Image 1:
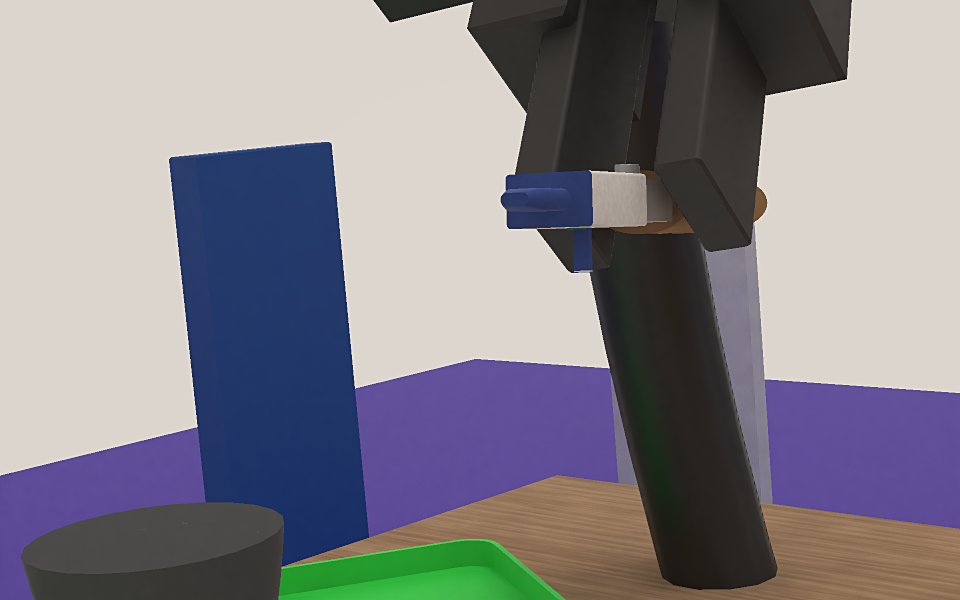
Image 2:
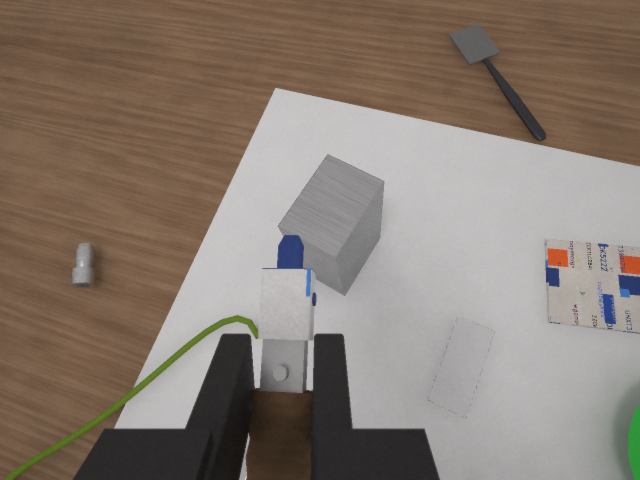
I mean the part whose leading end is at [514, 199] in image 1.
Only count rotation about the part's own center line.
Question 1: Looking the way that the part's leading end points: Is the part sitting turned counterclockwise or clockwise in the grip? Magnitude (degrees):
Counterclockwise, 7 deg

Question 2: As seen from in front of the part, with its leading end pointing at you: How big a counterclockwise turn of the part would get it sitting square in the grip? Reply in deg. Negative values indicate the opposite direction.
7

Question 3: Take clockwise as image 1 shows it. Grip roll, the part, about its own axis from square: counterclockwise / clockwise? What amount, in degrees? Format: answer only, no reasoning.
Clockwise, 7 deg

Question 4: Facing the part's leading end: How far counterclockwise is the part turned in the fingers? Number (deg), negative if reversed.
-7
